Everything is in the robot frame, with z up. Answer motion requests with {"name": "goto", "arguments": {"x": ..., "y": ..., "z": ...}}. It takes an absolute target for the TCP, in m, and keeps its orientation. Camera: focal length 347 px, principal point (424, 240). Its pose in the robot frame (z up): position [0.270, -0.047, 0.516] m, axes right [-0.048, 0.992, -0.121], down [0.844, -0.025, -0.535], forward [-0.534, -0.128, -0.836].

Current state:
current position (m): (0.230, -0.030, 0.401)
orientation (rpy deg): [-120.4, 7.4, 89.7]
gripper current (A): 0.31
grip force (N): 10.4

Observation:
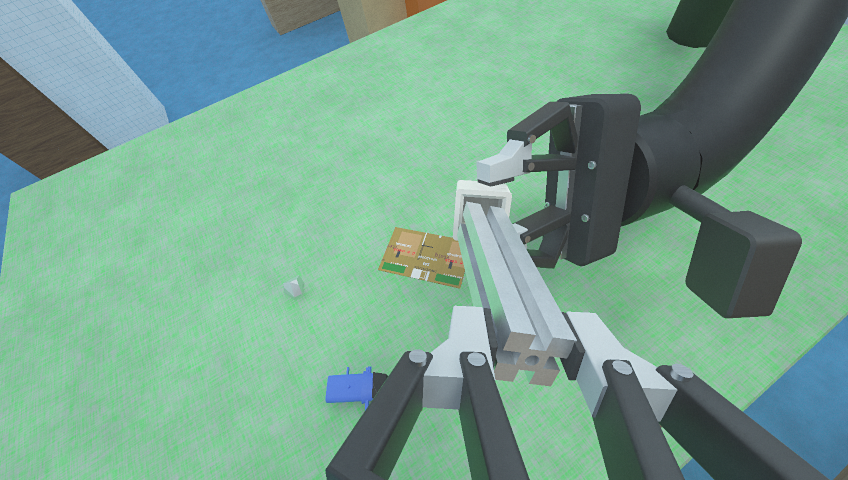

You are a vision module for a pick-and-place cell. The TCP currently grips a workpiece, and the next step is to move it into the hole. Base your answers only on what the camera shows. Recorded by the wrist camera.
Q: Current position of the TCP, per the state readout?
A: (0.230, -0.030, 0.401)
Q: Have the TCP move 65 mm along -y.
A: {"name": "goto", "arguments": {"x": 0.230, "y": -0.095, "z": 0.401}}
